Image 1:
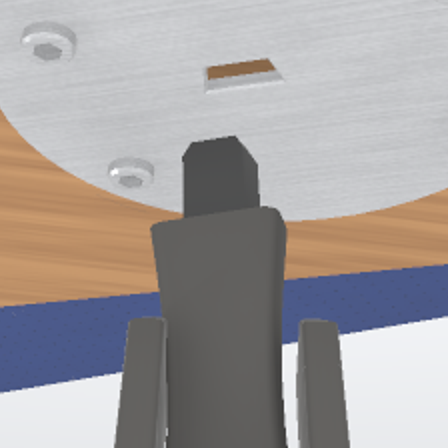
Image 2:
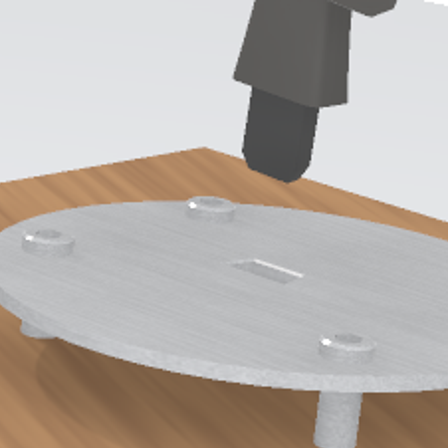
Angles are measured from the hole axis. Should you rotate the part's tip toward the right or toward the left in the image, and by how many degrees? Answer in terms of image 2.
Toward the right, 2°
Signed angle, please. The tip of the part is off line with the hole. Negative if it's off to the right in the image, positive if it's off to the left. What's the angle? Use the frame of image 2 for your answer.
2°
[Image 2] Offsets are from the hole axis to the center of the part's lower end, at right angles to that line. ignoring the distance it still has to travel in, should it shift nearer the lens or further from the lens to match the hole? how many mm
nearer the lens, 3.6 mm
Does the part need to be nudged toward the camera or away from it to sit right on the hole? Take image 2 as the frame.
Toward it
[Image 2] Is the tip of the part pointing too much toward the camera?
No
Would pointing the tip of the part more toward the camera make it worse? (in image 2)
No
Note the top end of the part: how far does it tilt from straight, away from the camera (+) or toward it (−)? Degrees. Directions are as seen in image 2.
-2°
